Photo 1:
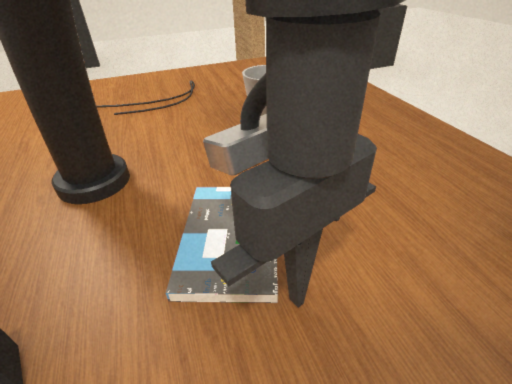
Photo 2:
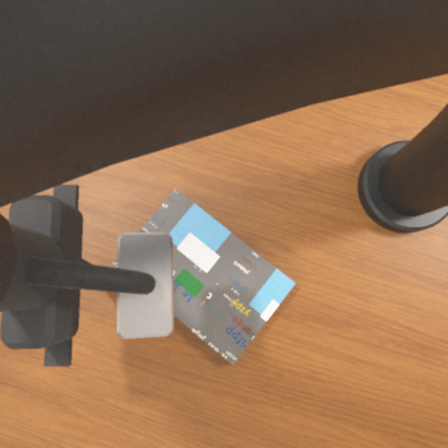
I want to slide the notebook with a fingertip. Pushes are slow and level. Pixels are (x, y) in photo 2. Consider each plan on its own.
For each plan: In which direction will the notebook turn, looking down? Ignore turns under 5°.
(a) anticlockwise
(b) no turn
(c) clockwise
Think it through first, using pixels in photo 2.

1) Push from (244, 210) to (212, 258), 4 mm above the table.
Center of mass: (203, 273)
Looking along the push, its line passes 1 mm right of the center of mass.
That leaves almost no lever to turn it.
Answer: b

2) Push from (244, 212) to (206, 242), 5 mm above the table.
Center of mass: (203, 273)
Looking along the push, its line passes 22 mm right of the center of mass.
Pushing on the right turns it counterclockwise.
Answer: a

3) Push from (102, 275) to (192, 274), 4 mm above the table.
Center of mass: (203, 273)
The line of the push goes through the center of mass.
The fingertip meets that side 50° from head-on, so it slides along it, and the force ends up left of the center of mass.
That turns it clockwise.
Answer: c

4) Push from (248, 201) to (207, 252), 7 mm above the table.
Center of mass: (203, 273)
Looking along the push, its line passes 10 mm right of the center of mass.
Pushing on the right turns it counterclockwise.
Answer: a

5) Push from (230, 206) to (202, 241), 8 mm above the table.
Center of mass: (203, 273)
Looking along the push, its line passes 21 mm right of the center of mass.
Pushing on the right turns it counterclockwise.
Answer: a

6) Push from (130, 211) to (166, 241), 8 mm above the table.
Center of mass: (203, 273)
Looking along the push, its line passes 2 mm left of the center of mass.
That leaves almost no lever to turn it.
Answer: b
